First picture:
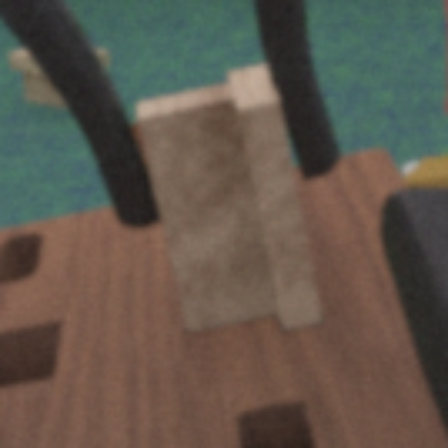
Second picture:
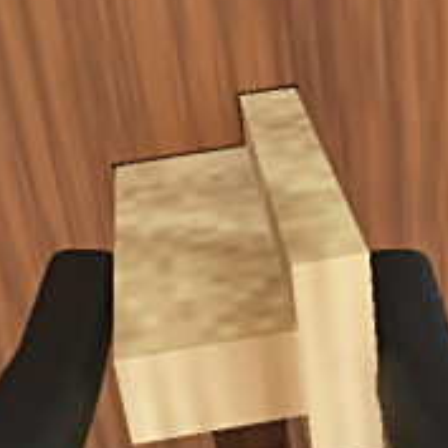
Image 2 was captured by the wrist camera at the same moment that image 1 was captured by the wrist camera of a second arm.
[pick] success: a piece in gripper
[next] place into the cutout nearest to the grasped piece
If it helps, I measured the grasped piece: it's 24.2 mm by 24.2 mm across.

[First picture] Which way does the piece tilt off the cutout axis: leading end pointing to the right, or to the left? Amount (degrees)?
0 deg
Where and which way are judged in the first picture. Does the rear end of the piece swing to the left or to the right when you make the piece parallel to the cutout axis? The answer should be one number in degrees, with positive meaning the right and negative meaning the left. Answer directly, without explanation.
0
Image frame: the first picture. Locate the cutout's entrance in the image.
(250, 308)
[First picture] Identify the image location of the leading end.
(250, 307)
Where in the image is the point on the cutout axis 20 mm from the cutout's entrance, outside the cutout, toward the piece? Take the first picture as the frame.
(229, 210)
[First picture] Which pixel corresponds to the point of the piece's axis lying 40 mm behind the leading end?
(206, 106)
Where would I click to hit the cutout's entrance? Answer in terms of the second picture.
(213, 185)
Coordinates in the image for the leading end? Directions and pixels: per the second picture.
(213, 186)
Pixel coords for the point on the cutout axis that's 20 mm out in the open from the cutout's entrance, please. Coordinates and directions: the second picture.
(227, 262)
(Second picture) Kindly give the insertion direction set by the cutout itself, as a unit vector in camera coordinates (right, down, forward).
[-0.12, -0.44, 0.89]
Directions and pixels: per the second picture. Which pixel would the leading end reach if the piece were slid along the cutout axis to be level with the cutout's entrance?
(213, 185)
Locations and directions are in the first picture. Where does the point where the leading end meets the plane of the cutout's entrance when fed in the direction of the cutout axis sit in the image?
(250, 308)
